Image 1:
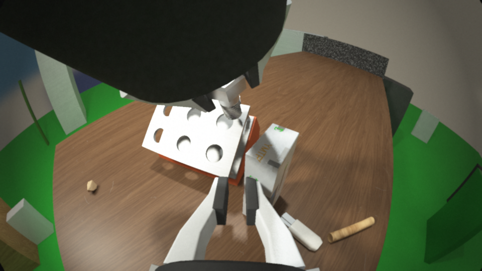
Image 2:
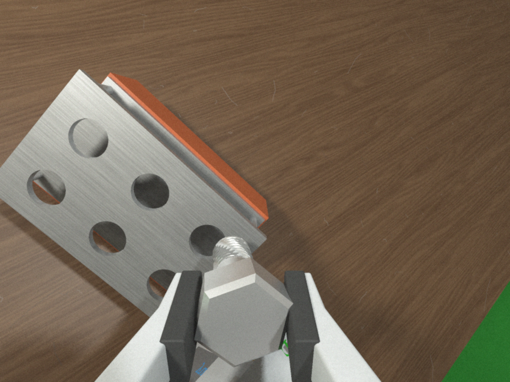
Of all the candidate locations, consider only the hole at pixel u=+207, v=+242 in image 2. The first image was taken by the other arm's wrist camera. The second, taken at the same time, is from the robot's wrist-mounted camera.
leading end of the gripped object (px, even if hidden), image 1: [233, 111]
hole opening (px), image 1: [224, 121]
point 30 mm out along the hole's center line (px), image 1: [215, 111]
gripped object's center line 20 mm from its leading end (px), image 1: [230, 102]
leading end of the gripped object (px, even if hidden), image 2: [231, 253]
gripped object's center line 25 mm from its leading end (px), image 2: [235, 274]
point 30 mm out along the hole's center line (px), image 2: [199, 266]
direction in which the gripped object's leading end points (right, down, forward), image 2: [-0.14, -0.19, 0.97]
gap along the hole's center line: 12.5 mm
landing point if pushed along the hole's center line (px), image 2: [232, 244]
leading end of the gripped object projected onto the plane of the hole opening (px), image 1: [236, 116]

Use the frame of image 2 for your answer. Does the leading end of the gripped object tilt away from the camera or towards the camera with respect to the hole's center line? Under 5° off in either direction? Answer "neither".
neither

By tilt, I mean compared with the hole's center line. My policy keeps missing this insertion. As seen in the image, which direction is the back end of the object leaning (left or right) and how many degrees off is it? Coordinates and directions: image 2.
Right, 7 degrees
